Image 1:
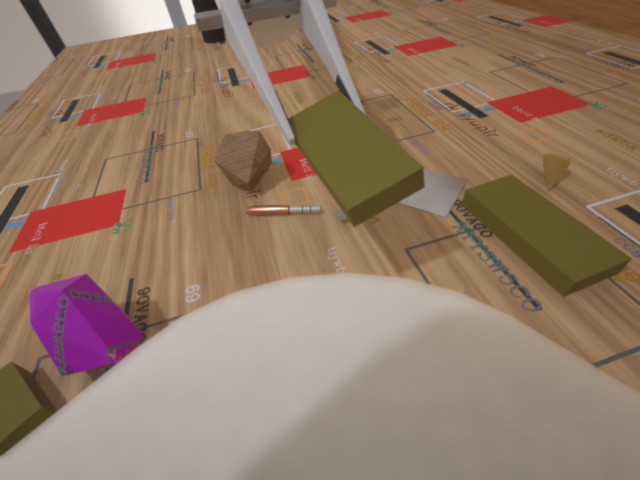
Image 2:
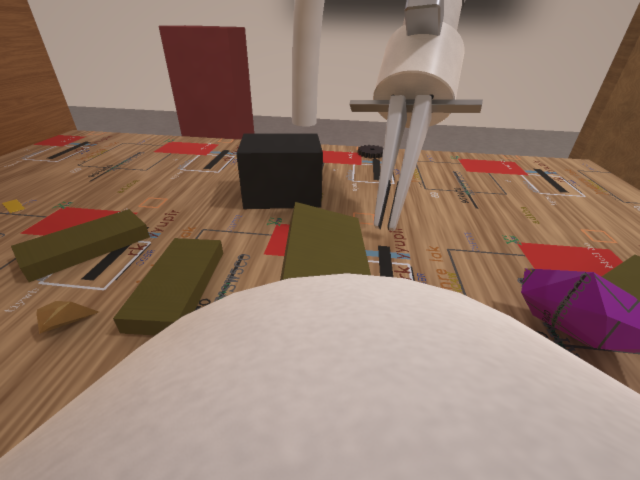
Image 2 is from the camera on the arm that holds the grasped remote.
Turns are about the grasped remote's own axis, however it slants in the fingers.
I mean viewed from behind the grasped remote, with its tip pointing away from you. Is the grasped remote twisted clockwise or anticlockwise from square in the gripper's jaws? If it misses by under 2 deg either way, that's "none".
Clockwise
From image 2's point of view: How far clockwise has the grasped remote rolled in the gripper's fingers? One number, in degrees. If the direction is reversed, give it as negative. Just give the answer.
+16
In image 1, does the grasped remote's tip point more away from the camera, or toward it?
Toward
